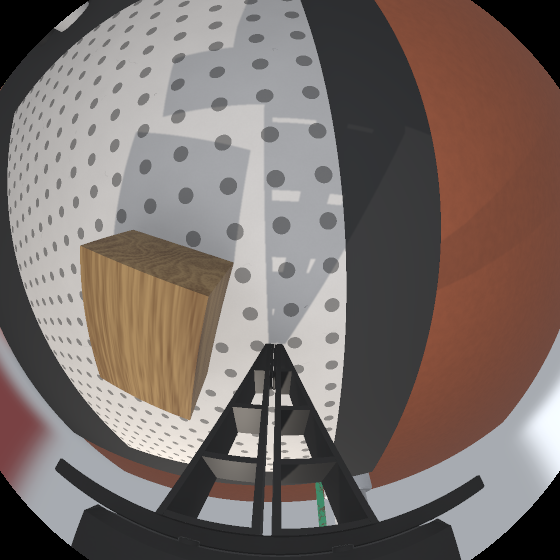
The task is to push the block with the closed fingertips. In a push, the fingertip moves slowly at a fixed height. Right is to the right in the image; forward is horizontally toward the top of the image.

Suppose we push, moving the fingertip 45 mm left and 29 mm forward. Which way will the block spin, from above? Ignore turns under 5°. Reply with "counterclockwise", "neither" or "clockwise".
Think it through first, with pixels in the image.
The push goes from [273, 353] to [184, 304].
In the image, it goes mostly left.
The center of mass is at [152, 328]. Projected to the push's height, it's at [163, 316].
The push's line passes above the center of mass.
Pushing left, above the center of mass, turns it counterclockwise.
Answer: counterclockwise
